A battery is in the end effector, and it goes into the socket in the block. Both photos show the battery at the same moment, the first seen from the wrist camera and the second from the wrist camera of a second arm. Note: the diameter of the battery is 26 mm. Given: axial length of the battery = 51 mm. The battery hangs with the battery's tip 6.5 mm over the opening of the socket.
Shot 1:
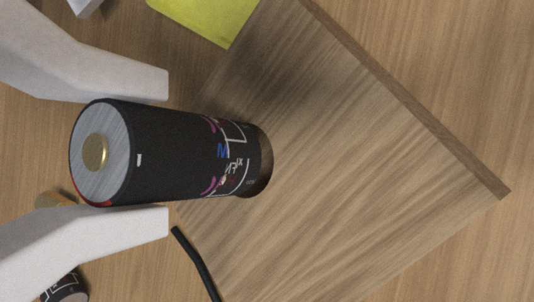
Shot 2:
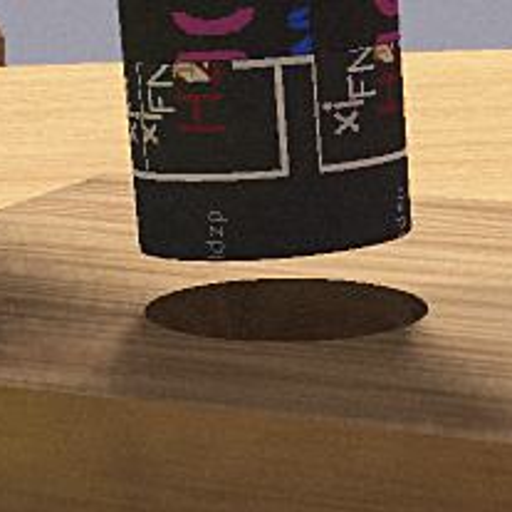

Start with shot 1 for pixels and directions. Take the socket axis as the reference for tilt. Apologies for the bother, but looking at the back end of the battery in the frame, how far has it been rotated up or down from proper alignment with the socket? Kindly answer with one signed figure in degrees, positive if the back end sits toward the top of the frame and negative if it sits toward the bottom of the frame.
+2°
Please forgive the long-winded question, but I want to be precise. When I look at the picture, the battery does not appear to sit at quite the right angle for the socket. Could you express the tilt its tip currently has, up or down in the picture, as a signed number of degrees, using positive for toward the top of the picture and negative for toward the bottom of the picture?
-2°
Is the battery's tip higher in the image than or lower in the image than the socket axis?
higher
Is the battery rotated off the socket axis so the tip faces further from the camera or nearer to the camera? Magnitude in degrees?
further, 5 degrees
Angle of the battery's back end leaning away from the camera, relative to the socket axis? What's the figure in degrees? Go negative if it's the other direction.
-5
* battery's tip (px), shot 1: (231, 157)
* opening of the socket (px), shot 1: (243, 160)
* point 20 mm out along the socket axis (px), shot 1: (201, 161)
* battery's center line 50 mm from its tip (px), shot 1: (97, 152)
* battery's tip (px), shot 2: (275, 241)
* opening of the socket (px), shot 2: (286, 308)
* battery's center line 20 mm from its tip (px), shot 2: (259, 26)
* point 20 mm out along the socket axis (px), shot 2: (284, 97)
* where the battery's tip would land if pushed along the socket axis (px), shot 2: (276, 309)
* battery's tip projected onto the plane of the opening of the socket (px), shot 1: (243, 157)
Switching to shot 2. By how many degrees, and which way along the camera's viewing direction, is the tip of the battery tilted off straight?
4° toward the camera
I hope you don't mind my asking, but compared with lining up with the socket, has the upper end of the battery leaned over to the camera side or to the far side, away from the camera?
Far side
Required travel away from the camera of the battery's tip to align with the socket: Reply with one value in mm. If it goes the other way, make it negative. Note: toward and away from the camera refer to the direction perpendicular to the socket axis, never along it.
0.2
